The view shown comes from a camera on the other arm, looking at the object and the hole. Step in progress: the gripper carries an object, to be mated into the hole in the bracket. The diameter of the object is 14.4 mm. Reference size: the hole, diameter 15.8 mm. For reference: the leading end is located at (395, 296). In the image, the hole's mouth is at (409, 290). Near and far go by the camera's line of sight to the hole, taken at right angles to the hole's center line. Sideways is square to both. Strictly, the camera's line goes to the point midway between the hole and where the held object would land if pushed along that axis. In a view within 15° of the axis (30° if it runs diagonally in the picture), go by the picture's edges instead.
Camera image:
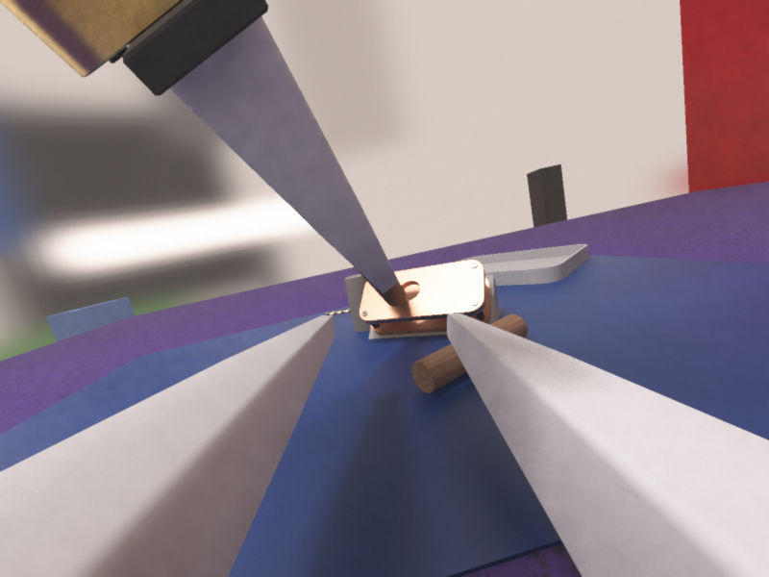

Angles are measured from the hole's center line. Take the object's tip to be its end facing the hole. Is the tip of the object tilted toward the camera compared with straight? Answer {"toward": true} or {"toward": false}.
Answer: {"toward": false}
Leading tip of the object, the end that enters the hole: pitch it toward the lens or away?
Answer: Toward the lens
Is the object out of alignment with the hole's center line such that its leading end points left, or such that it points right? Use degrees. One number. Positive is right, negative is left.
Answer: -0.3
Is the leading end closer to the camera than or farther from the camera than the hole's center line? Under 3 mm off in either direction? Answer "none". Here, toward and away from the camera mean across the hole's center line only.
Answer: none
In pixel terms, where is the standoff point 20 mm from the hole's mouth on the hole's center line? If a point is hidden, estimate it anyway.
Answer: (397, 272)
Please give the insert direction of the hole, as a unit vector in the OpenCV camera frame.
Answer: [0.43, 0.54, 0.72]
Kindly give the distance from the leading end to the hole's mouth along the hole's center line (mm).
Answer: 4.4 mm
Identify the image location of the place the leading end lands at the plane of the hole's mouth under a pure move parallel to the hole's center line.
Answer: (397, 299)
